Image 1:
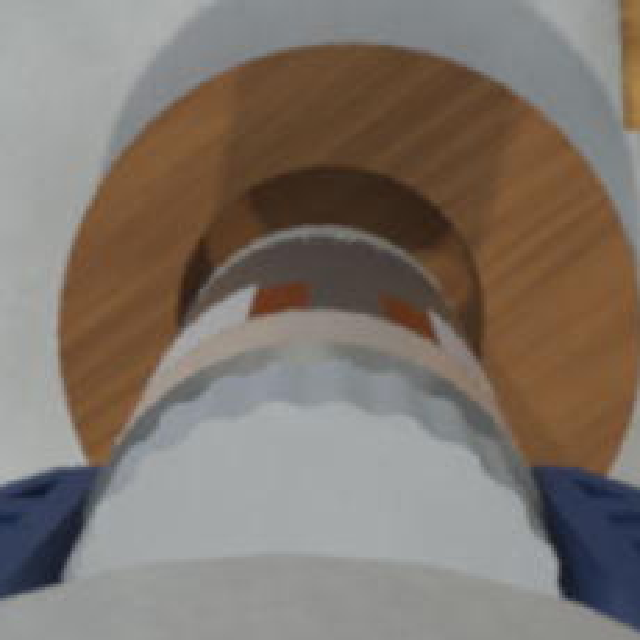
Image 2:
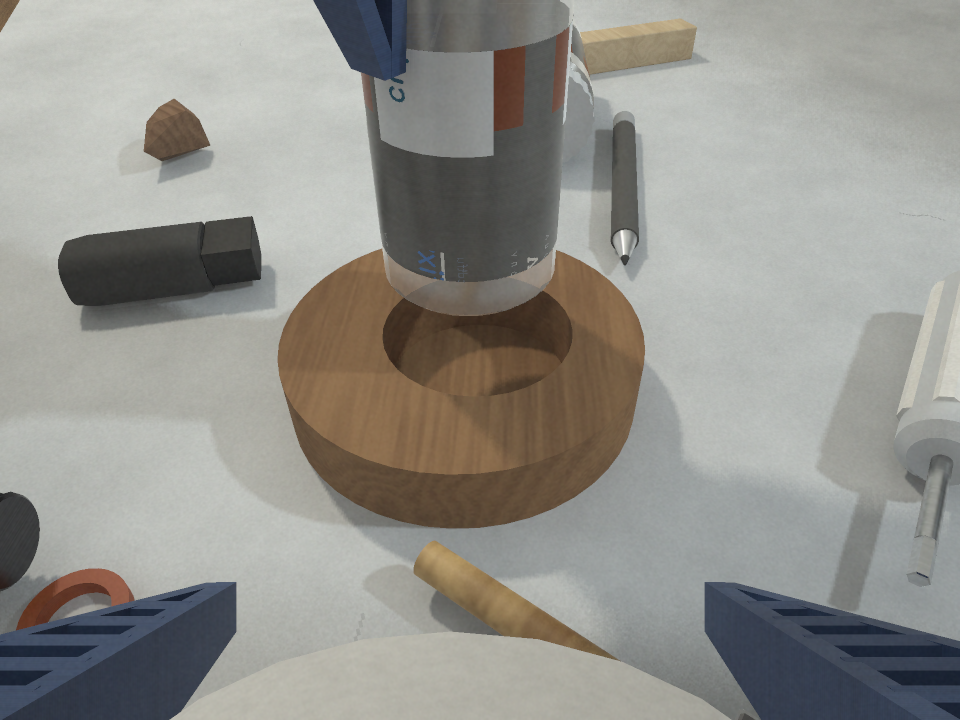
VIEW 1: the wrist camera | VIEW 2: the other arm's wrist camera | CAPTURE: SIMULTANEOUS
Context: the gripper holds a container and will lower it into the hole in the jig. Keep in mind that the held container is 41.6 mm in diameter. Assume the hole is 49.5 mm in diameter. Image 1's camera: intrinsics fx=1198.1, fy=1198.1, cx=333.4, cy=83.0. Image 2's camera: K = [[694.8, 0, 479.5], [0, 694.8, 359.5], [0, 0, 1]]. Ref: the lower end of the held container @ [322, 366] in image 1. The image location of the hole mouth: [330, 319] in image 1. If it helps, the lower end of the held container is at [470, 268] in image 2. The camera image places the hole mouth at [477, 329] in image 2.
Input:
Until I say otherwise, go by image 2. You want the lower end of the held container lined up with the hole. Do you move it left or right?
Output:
Right

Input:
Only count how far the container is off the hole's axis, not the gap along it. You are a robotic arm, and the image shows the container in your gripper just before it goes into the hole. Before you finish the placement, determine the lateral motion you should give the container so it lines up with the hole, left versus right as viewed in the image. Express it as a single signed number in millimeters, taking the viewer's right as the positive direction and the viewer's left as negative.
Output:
+1 mm

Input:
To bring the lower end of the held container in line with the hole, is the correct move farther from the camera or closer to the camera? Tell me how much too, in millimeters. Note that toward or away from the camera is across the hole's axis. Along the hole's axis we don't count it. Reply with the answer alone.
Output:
Closer, 3 mm

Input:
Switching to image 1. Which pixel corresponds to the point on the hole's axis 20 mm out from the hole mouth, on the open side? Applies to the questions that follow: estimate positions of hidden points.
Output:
[330, 350]

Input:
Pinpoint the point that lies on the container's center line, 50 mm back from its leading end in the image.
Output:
[318, 490]

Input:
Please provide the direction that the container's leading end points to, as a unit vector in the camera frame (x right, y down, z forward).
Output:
[0.00, -0.02, 1.00]

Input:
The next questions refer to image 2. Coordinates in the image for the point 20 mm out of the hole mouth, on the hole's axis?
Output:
[476, 265]

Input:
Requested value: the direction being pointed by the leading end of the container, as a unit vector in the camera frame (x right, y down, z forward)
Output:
[0.01, 0.74, 0.67]

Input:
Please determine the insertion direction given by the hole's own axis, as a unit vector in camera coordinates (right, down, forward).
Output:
[0.01, 0.74, 0.67]

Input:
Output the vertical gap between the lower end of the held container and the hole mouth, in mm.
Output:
17 mm

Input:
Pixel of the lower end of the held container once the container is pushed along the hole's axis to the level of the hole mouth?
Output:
[471, 322]

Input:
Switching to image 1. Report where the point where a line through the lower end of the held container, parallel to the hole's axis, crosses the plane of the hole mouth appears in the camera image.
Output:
[323, 338]

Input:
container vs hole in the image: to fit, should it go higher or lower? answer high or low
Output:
high
